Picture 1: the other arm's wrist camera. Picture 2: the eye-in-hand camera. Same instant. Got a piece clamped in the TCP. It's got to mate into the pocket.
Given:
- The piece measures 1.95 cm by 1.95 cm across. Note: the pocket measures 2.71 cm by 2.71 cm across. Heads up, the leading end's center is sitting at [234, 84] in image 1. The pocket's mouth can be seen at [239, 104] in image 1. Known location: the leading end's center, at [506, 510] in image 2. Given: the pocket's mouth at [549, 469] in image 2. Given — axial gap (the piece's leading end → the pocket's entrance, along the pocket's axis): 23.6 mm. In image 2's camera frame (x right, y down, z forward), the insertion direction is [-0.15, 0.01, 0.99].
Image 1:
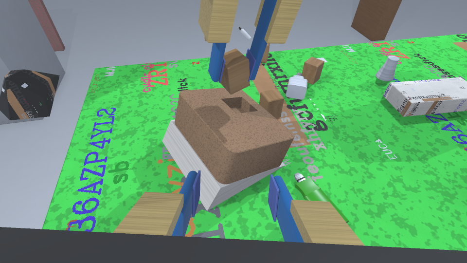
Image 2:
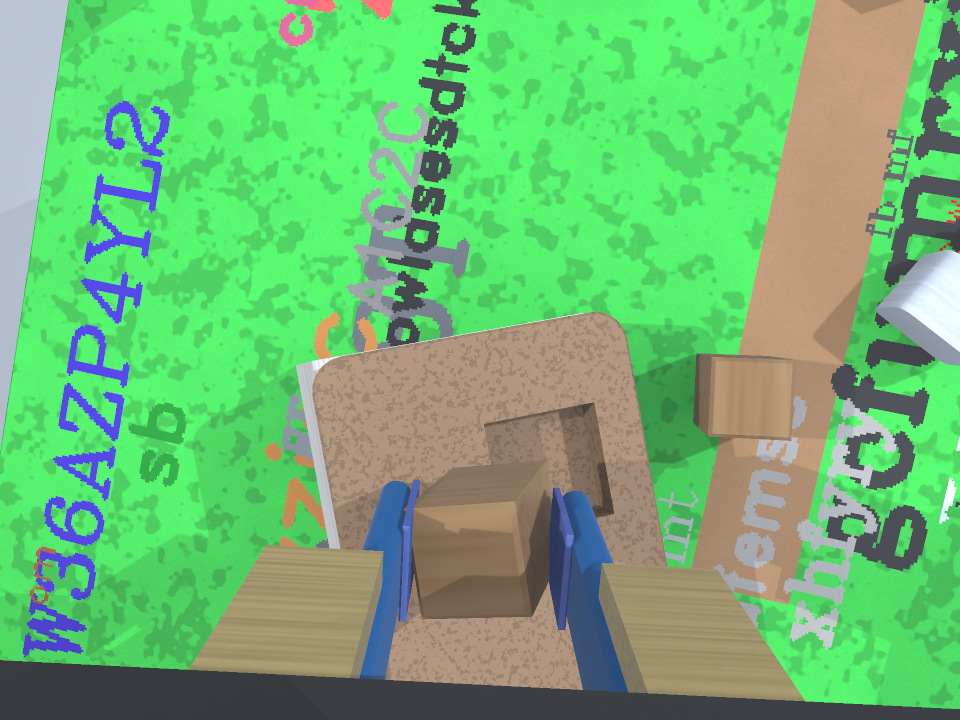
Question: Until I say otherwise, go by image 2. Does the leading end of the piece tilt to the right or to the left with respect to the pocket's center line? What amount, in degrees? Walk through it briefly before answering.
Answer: Leading end at [506, 510]
20 mm back along its center line: [479, 545]
If it were straight, that would be at [528, 531]
The difference has a component of 46.9 px to the left
At about 5.6 px/mm, that's 46.9 / 5.6 = 8.4 mm
Its rear end leans asin(8.4 / 20) = 25° that way, so its leading end points to the right
Answer: Right, 25°

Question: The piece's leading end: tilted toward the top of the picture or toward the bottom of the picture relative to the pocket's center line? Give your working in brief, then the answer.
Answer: Leading end at [506, 510]
20 mm back along its center line: [479, 545]
If it were straight, that would be at [528, 531]
The difference has a component of 15.4 px toward the bottom of the picture
At about 5.71 px/mm, that's 15.4 / 5.71 = 2.7 mm
Its rear end leans asin(2.7 / 20) = 8° that way, so its leading end points toward the top of the picture
Answer: Up

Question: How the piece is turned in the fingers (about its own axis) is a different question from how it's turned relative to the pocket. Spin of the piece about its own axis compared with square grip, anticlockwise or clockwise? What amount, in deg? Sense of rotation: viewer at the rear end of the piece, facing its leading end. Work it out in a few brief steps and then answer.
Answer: Across its leading end, its midline runs from [465, 512] to [549, 507]
Square in the fingers, that would run from [464, 503] to [550, 516]
So it's rolled about 13° anticlockwise
Answer: Anticlockwise, 13°

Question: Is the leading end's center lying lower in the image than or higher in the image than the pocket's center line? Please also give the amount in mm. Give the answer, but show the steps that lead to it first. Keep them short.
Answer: Leading end at [506, 510], pocket at [549, 469]
Gap along the axis ≈ 23.6 mm
Pushed straight in, it lands at [487, 491]
Its miss has a component of 20.5 px toward the bottom of the picture
Scale that way ≈ 4.29 px/mm
Offset = 20.5 / 4.29 = 4.8 mm
Answer: Lower, 4.8 mm

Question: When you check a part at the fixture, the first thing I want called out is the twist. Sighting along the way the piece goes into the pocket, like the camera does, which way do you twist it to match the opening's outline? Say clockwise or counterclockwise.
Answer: counterclockwise

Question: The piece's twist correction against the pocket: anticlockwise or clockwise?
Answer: The twist correction is anticlockwise.

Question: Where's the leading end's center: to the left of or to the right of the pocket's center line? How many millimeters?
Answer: Left, 14.8 mm
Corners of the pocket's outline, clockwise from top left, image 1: [220, 98], [242, 96], [258, 110], [236, 113]
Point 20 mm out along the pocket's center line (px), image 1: [245, 86]
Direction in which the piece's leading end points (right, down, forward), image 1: [0.08, 0.62, 0.78]
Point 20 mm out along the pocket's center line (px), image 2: [573, 481]
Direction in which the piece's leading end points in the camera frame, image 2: [0.28, -0.12, 0.95]
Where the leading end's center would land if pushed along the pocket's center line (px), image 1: [228, 107]

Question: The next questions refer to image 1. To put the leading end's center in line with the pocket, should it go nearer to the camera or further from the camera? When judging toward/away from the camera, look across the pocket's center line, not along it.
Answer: Further

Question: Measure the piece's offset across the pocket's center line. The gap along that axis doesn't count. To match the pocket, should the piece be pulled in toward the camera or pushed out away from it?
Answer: Pushed out
